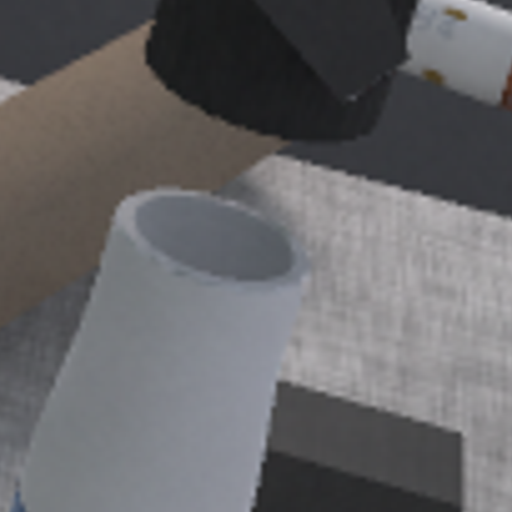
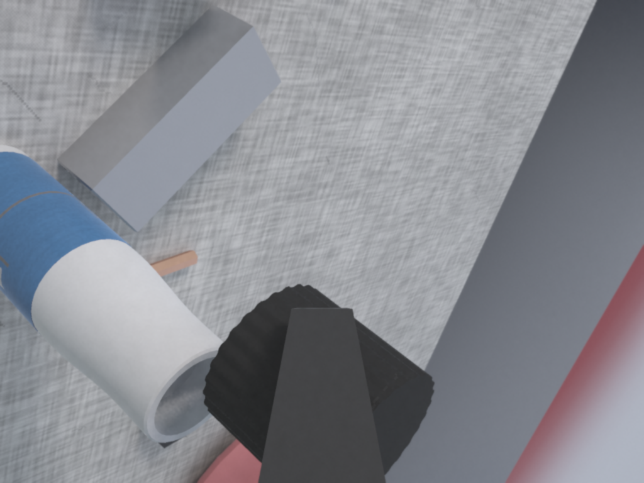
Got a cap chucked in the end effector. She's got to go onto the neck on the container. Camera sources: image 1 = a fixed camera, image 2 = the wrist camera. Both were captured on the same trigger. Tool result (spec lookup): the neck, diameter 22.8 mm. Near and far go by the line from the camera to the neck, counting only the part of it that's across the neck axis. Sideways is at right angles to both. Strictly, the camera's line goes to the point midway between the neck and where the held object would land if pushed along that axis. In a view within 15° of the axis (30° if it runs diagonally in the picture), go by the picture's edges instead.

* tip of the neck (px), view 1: (213, 237)
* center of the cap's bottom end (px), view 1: (260, 83)
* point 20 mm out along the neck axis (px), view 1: (261, 83)
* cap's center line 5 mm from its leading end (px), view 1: (272, 46)
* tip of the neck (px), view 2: (194, 396)
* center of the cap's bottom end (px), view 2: (266, 351)
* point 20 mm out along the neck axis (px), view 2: (262, 464)
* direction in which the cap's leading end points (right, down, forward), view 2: [-0.71, -0.51, 0.49]
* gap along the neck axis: 11.7 mm
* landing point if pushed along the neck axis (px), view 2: (224, 315)
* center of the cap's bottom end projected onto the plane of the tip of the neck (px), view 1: (234, 169)
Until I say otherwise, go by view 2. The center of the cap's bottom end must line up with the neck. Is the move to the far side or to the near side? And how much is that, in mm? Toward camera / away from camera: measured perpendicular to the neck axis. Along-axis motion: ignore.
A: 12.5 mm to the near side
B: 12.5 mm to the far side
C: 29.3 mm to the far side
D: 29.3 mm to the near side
B
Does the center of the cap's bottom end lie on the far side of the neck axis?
no
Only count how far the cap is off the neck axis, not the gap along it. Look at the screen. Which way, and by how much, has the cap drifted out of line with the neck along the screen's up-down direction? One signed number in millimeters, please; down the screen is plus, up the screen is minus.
-14.8 mm
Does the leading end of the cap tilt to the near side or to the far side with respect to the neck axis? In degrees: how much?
near side, 1 degree
